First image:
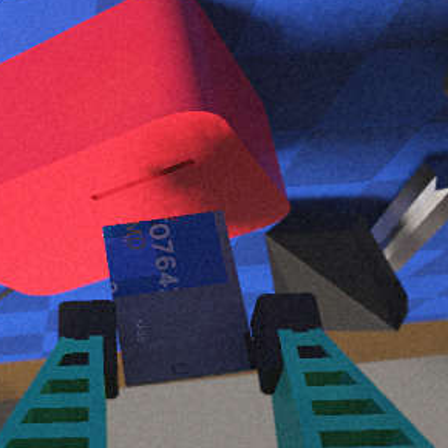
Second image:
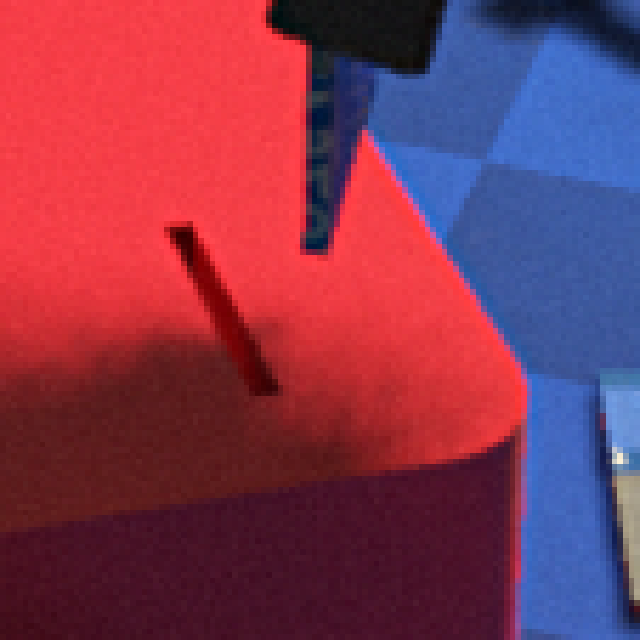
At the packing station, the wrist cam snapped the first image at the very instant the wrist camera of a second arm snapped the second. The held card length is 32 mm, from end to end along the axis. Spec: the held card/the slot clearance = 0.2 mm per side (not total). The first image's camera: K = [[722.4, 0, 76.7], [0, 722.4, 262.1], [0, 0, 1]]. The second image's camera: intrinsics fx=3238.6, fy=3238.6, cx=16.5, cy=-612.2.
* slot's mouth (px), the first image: (141, 180)
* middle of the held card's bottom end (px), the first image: (162, 219)
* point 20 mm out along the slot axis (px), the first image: (156, 265)
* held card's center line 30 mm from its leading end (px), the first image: (189, 367)
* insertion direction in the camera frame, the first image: [-0.12, -0.92, 0.38]
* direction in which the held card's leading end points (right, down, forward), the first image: [-0.12, -0.92, 0.38]
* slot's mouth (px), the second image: (220, 306)
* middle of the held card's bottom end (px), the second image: (339, 171)
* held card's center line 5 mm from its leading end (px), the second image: (341, 113)
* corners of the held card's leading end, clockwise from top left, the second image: (348, 91), (375, 94), (329, 259), (301, 255)
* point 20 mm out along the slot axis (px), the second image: (222, 80)
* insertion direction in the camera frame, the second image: [0.01, 0.95, 0.30]
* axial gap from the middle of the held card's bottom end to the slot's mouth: 14.3 mm
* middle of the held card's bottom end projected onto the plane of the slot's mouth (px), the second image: (335, 333)
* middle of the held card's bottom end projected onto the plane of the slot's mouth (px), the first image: (150, 157)
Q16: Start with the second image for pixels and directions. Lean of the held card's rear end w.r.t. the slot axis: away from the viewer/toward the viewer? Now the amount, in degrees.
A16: 0 deg
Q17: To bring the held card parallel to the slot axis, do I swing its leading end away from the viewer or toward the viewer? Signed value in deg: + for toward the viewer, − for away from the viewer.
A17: 0
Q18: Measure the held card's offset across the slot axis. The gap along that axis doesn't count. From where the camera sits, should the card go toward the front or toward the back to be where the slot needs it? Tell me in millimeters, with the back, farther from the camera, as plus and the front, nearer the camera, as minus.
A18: +3.0 mm
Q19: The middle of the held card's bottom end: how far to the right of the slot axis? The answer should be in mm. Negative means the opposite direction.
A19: 9.0
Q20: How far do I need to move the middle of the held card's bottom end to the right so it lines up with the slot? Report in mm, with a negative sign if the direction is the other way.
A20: -9.0
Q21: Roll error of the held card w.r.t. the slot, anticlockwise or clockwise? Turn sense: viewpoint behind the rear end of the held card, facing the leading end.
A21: clockwise
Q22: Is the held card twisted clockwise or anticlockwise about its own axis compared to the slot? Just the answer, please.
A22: clockwise
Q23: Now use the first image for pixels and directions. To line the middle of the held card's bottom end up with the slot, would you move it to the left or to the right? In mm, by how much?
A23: left, 2.7 mm
